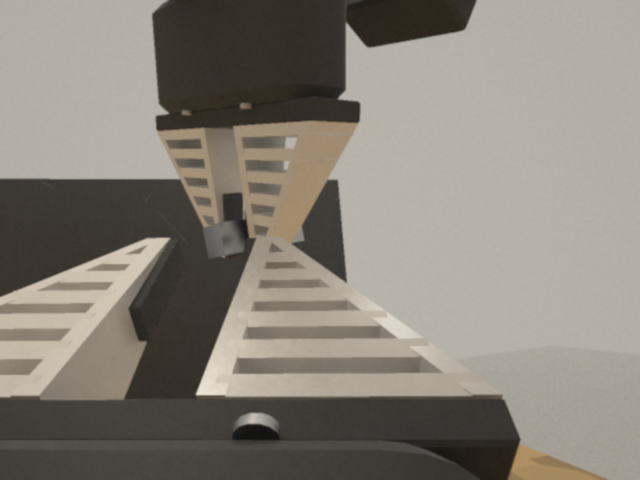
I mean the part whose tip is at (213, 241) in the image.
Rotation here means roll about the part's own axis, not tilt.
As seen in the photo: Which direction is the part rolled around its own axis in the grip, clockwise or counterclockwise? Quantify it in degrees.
counterclockwise, 17°
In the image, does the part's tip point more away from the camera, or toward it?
toward
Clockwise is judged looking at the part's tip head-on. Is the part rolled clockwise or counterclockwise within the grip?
counterclockwise
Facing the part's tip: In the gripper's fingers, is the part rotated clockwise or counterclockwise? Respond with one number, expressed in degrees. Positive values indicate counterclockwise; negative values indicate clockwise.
+17
